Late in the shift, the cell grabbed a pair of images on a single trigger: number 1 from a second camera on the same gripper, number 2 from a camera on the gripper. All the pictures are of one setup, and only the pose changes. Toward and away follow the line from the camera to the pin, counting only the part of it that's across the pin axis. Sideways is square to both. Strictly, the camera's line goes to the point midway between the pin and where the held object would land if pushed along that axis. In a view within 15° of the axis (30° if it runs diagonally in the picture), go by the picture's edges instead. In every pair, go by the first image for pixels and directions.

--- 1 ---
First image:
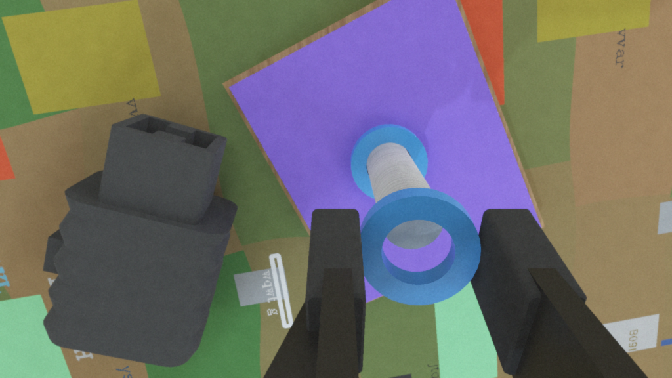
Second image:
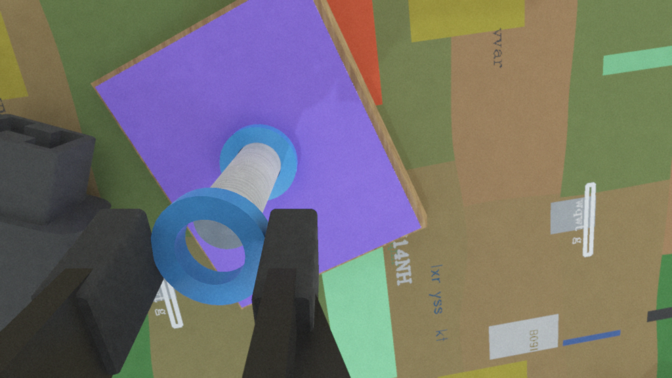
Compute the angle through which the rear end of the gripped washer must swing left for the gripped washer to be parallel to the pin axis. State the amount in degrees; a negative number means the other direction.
-6

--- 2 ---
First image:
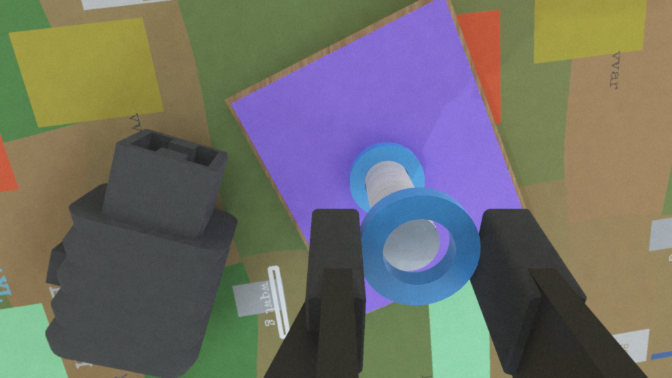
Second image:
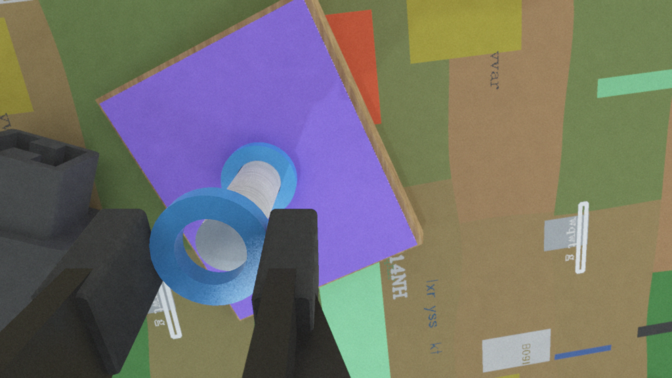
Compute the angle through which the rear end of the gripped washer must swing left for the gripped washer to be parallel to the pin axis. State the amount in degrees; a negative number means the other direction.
0

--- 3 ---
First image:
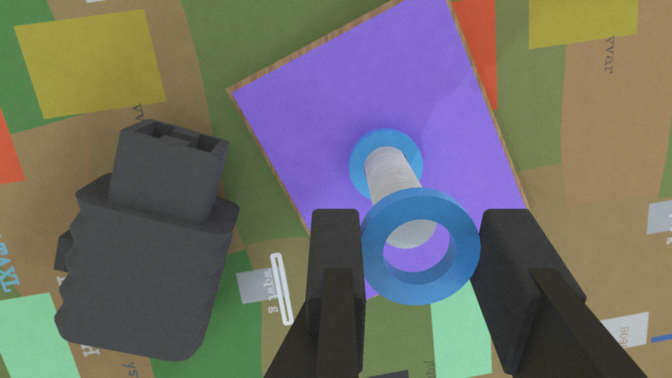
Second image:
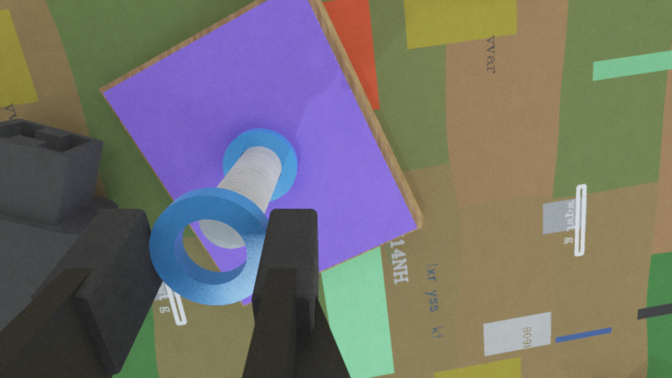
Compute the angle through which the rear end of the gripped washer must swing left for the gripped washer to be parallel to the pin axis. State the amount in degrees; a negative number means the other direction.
0

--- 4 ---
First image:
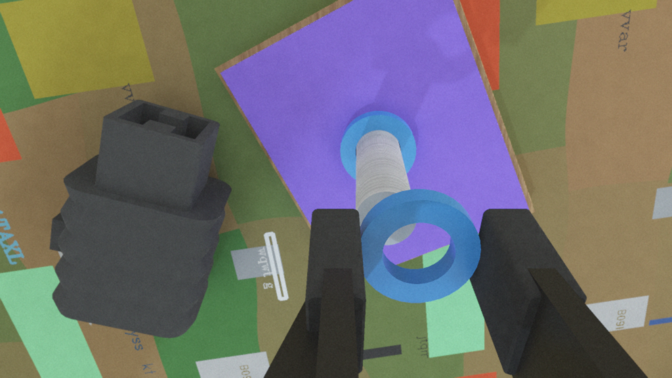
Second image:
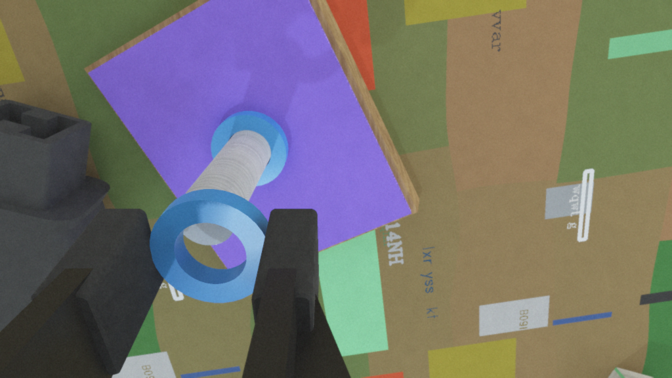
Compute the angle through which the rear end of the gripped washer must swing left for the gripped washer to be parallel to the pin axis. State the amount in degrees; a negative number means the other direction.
0
